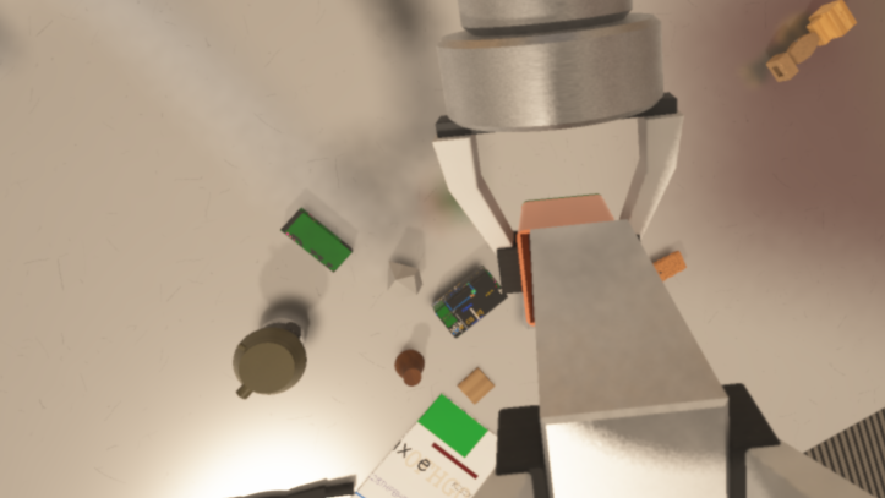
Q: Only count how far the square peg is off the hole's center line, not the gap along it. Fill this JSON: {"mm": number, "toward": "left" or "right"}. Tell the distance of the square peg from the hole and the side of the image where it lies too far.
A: {"mm": 4, "toward": "right"}

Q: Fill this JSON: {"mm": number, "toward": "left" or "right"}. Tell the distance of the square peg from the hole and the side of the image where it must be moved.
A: {"mm": 4, "toward": "left"}

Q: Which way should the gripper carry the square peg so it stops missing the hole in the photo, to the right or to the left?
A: It should carry it to the left.

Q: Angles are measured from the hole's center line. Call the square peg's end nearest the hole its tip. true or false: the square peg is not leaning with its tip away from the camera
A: true

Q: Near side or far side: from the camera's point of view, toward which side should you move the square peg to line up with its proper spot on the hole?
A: Far side
